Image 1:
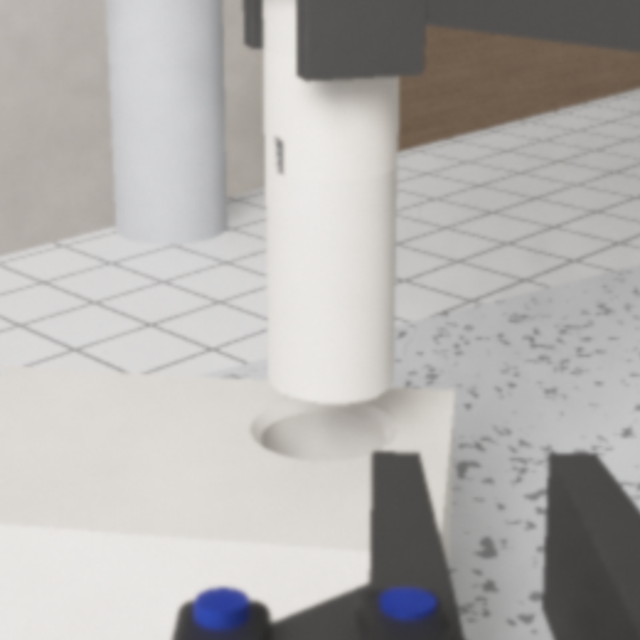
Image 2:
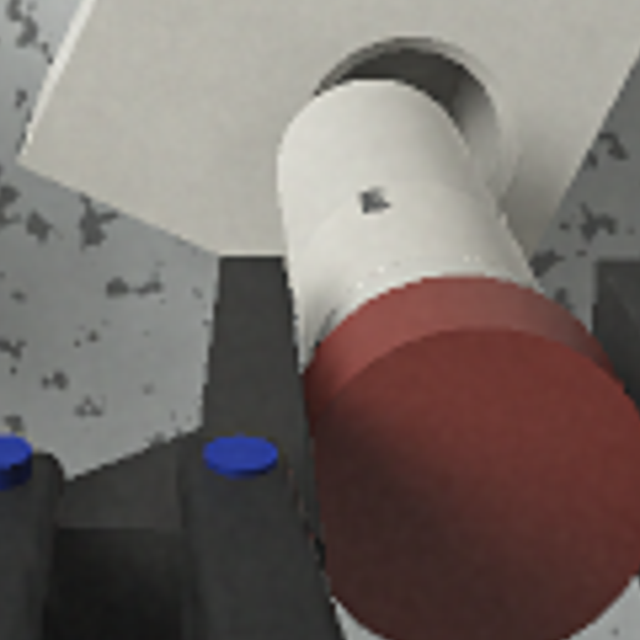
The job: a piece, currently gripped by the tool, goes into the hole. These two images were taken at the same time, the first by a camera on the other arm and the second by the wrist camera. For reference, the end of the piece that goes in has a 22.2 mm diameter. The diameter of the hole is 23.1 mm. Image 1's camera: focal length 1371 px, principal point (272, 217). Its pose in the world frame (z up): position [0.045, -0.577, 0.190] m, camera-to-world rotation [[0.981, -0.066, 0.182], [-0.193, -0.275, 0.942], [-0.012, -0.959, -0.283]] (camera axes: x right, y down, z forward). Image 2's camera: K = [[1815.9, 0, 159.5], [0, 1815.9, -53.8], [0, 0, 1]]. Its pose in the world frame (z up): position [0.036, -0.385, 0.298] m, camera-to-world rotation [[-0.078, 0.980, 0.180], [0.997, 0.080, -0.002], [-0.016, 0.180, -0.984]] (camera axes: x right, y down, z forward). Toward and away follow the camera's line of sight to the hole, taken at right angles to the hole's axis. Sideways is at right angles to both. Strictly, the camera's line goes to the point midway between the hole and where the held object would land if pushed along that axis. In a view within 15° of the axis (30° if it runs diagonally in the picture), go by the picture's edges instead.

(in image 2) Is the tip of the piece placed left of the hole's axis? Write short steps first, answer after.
Tip at (370, 168), hole at (409, 143)
Gap along the axis ≈ 11.6 mm
Pushed straight in, it lands at (361, 140)
Its miss has a component of 43.7 px left
Scale that way ≈ 8.14 px/mm
Offset = 43.7 / 8.14 = 5.4 mm
Answer: yes
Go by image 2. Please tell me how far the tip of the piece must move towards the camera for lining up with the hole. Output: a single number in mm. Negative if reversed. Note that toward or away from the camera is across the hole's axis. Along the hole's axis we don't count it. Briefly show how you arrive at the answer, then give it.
Image 2: tip at (370, 168), hole at (409, 143)
Image 1: tip at (331, 382), hole at (323, 427)
Let g be the gap along the axis, d the offset away from image 2's camera, and s the offset to the right in image 2
s ≈ -5.4 mm
In image 2 it looks 1.0 mm out along the axis: 0.31 g + 0.95 d + 0.04 s = 1.0
In image 1 it looks 8.0 mm out along the axis: 0.91 g + 0.26 d + 0.33 s = 8.0
Solving: g = 11.5 mm, d = -2.5 mm
Answer: -2.5
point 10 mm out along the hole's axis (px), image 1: (323, 377)
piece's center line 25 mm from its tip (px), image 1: (331, 247)
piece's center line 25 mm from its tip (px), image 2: (394, 241)
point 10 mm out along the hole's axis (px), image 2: (419, 167)
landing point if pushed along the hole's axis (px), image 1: (331, 441)
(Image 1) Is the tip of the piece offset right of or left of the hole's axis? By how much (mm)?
1.4 mm right
